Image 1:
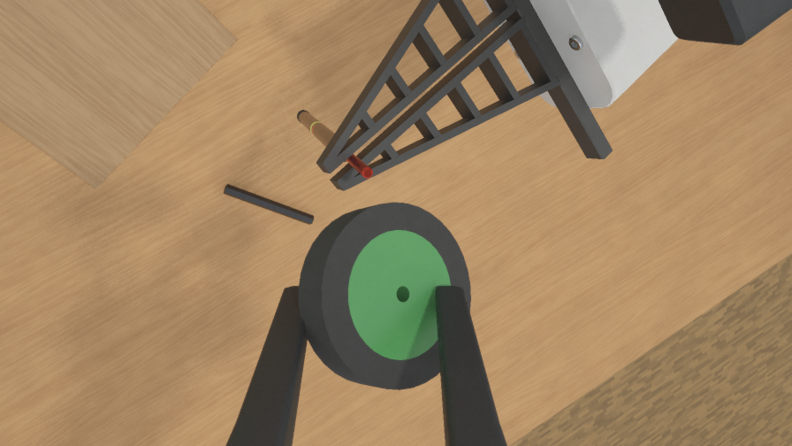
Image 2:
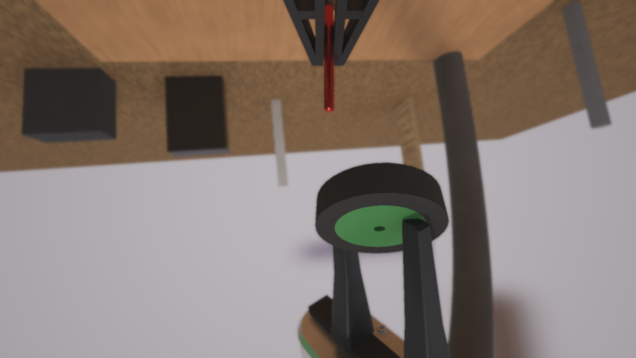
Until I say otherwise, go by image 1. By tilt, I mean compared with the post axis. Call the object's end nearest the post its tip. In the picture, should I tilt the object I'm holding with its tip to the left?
No
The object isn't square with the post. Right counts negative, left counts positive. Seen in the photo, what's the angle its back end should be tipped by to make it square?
22.0°
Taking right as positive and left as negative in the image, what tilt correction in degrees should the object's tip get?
22.0°
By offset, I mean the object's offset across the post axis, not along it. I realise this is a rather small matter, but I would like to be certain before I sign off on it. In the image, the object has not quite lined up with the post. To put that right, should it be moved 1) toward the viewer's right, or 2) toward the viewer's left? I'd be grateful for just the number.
1
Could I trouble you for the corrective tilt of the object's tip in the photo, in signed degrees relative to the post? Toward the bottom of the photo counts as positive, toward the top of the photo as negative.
-19.4°
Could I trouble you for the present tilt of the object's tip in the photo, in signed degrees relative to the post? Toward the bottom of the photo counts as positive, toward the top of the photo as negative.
+19.4°
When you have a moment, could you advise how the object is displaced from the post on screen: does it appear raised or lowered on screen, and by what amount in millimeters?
Lowered, 24.4 mm
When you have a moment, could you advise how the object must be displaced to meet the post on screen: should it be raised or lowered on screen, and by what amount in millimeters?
Raised, 24.4 mm
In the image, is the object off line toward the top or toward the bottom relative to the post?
Toward the bottom
